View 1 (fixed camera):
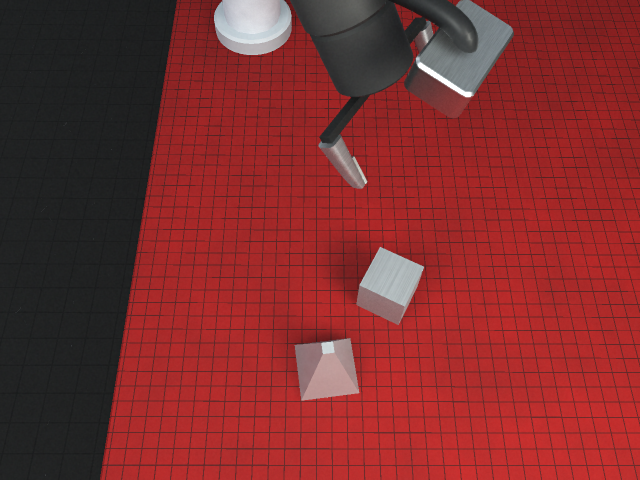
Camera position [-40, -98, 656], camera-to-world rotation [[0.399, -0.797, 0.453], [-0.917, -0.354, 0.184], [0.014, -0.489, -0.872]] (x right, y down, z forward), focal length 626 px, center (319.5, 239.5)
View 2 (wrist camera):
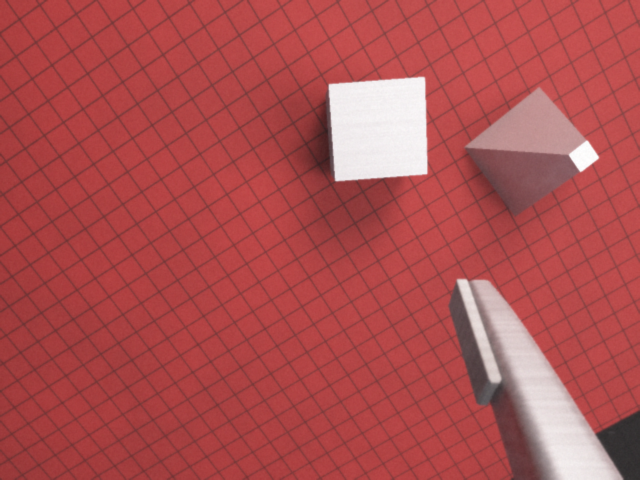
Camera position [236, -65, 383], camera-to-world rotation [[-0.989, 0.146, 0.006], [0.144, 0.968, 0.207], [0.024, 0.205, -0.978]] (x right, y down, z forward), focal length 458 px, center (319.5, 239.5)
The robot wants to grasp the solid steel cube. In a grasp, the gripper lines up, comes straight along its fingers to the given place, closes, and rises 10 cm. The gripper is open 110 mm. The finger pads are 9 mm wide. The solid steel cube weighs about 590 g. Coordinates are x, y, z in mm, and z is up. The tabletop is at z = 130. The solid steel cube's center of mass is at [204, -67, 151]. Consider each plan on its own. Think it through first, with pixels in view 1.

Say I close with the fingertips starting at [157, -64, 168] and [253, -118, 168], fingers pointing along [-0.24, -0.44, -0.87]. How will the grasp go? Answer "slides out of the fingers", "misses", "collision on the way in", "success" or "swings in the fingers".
Open fingertips: [369, 323] and [465, 253]
Their height above the table: 38 mm
Way in: clear.
The fingers overlap it by 8 mm from their tips.
They meet a corner or a slope.
That's too steep for friction to hold.
Answer: slides out of the fingers

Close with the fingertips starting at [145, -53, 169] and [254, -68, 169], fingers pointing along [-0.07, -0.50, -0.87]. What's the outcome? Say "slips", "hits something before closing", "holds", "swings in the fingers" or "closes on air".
Open fingertips: [351, 330] and [412, 232]
Their height above the table: 39 mm
Way in: clear.
The fingers overlap it by 6 mm from their tips.
Width at the pads: 42 mm
Once gripped, the pads press on it about 5° from head-on.
Weight: about 590 g
Center of mass: [389, 286]
The pads can hold that.
Answer: holds

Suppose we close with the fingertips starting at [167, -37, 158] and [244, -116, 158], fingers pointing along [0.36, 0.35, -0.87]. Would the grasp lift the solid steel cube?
Open fingertips: [343, 306] and [457, 266]
Their height above the table: 28 mm
Way in: clear.
The fingers overlap it by 19 mm from their tips.
They meet a corner or a slope.
That's too steep for friction to hold.
Answer: No

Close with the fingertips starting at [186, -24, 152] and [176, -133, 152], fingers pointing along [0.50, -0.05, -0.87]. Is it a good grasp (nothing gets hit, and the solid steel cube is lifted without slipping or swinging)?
Open fingertips: [337, 285] and [451, 342]
Their height above the table: 22 mm
Way in: clear.
The fingers overlap it by 7 mm from their tips.
They meet a corner or a slope.
That's too steep for friction to hold.
Answer: No
